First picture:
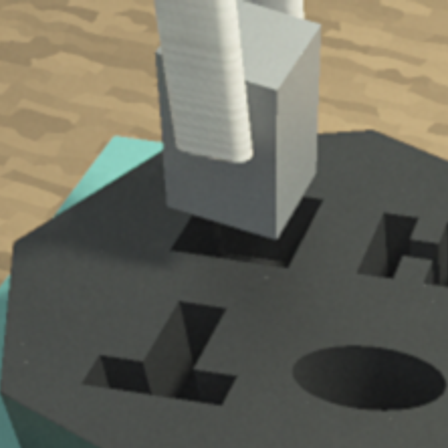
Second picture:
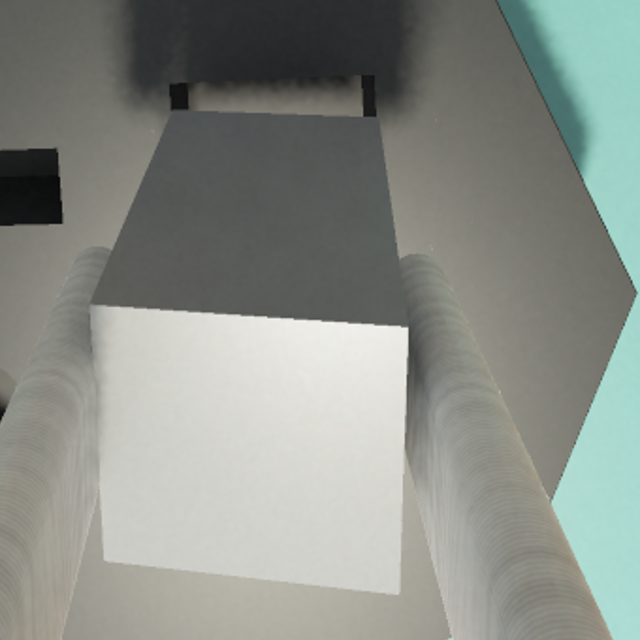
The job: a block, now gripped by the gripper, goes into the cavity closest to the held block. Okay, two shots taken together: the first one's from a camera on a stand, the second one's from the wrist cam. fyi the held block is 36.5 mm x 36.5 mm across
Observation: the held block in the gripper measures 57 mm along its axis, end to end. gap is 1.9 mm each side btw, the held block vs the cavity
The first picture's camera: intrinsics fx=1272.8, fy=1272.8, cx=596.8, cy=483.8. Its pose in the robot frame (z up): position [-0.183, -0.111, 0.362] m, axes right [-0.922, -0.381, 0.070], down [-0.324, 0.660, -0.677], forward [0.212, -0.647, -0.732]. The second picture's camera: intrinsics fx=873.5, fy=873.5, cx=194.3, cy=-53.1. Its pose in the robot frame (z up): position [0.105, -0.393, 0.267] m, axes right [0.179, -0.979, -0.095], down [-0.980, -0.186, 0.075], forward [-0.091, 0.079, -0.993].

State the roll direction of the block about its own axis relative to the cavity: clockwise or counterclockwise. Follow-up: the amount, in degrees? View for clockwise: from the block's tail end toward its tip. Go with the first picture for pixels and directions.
3 degrees clockwise

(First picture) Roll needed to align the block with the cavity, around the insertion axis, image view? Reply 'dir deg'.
ccw 3

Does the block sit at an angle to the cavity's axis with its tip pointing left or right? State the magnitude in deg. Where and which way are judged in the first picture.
6 degrees left

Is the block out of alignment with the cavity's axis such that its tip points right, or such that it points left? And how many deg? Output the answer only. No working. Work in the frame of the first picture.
6 degrees left

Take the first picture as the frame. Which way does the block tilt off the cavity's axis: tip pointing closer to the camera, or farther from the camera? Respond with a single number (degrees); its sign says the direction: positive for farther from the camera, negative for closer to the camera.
+7

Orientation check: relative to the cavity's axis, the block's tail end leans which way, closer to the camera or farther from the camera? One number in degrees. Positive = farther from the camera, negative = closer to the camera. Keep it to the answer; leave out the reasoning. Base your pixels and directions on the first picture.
-7

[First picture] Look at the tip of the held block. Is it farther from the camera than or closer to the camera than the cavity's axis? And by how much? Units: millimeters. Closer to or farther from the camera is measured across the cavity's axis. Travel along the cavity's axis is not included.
0 mm
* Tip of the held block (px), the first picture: [243, 189]
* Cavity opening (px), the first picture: [249, 224]
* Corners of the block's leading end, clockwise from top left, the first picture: [212, 141], [315, 173], [276, 239], [167, 206]
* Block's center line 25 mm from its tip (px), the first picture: [242, 127]
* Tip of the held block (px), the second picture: [274, 207]
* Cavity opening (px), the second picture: [276, 179]
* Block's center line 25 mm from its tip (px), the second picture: [264, 289]
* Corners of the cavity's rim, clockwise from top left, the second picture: [168, 83], [374, 74], [384, 275], [182, 279]
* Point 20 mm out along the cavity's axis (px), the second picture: [276, 218]
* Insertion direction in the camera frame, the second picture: [0.09, -0.08, 0.99]
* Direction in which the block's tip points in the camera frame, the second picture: [0.15, -0.22, 0.96]
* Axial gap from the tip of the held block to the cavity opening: 14 mm
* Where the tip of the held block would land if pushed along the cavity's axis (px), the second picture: [274, 180]
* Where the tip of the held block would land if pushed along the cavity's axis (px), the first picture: [249, 224]

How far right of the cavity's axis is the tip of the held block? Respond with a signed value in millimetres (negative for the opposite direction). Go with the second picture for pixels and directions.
0

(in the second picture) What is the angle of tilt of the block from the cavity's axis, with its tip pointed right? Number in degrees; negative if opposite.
+3
